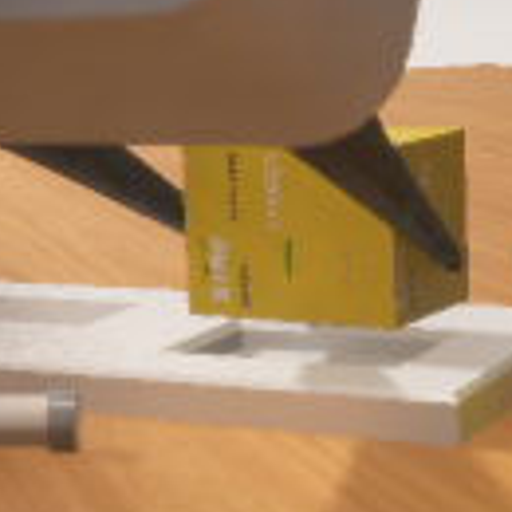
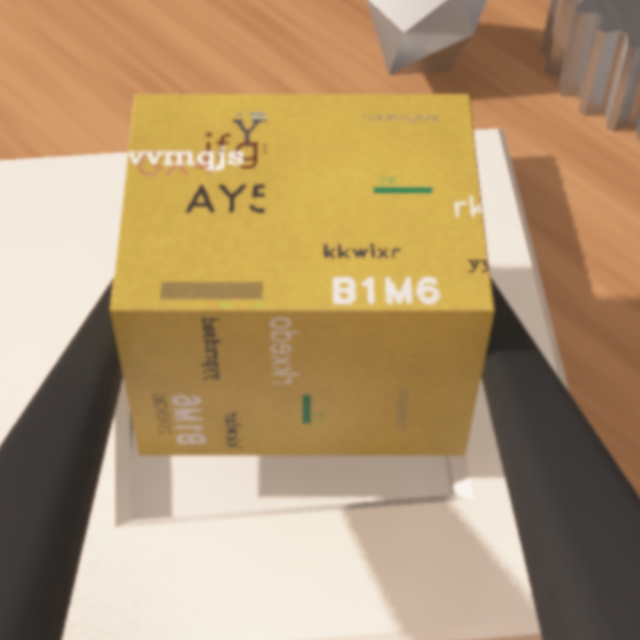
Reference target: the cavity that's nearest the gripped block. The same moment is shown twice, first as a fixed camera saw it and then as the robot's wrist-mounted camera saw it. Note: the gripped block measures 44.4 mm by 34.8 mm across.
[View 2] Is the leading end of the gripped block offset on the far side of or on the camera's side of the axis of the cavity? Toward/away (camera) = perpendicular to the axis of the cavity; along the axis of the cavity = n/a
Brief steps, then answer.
View 2: lower end at (302, 349), cavity at (284, 389)
View 1: lower end at (328, 308), cavity at (311, 341)
Let g be the gap along the axis, d the offset away from view 2's camera, and s the offset to the right in view 2
s ≈ 2.7 mm
In view 2 it looks 5.6 mm out along the axis: 0.52 g + 0.85 d - 0.01 s = 5.6
In view 1 it looks 6.5 mm out along the axis: 0.98 g + 0.17 d - 0.08 s = 6.5
Solving: g = 6.4 mm, d = 2.7 mm
=> far side
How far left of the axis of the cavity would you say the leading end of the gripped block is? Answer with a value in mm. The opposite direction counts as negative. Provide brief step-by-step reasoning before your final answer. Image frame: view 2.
Lower end at (302, 349), cavity at (284, 389)
Gap along the axis ≈ 6.4 mm
Pushed straight in, it lands at (302, 373)
Its miss has a component of 18.2 px right
Scale that way ≈ 6.77 px/mm
Offset = 18.2 / 6.77 = 2.7 mm
=> -2.7
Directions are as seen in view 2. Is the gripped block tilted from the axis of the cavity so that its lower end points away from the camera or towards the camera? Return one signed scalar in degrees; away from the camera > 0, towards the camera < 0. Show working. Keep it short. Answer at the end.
If it were straight, the gripped block would be seen about 33° from end-on
It's seen about 33° from end-on
Its rear end leans 33 - 33 = 0°
=> 0
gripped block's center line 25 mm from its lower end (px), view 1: (324, 185)
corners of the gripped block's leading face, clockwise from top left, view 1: (188, 315), (269, 288), (469, 301), (395, 330)
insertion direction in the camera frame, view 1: [0.06, 0.99, 0.09]
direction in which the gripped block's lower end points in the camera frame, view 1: [0.06, 0.99, 0.09]
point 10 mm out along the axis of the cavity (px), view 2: (283, 351)
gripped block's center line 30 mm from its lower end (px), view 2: (302, 218)
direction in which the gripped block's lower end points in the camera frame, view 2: [0.00, 0.63, 0.77]
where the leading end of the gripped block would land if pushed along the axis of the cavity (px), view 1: (329, 339)
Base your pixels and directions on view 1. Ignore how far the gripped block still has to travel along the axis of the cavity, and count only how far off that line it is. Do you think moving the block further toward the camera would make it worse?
No
